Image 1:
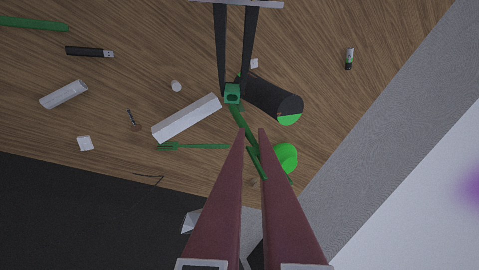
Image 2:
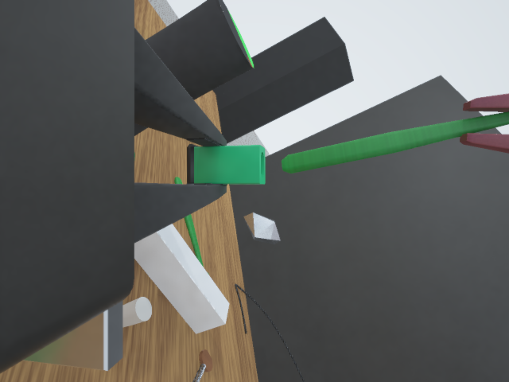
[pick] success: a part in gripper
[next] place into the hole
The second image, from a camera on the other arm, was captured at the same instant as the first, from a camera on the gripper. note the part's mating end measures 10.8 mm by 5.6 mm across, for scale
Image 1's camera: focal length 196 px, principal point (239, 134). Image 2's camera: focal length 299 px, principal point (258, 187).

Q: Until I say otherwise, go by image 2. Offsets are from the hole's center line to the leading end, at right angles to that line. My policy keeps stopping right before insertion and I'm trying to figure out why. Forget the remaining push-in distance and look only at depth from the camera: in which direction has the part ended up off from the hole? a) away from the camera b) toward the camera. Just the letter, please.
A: a
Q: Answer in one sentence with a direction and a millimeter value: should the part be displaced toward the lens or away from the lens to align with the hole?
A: It should be displaced 8.4 mm toward the lens.
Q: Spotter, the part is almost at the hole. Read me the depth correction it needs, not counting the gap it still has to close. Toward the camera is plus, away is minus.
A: +8.4 mm
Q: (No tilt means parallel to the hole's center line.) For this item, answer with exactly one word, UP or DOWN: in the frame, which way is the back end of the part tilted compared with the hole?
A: UP
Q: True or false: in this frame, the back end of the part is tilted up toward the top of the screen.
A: True
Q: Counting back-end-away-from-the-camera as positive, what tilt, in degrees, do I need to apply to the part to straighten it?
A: 7 degrees
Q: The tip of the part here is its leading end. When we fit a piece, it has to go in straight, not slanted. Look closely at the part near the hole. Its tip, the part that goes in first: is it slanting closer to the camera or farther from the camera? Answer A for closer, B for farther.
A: B
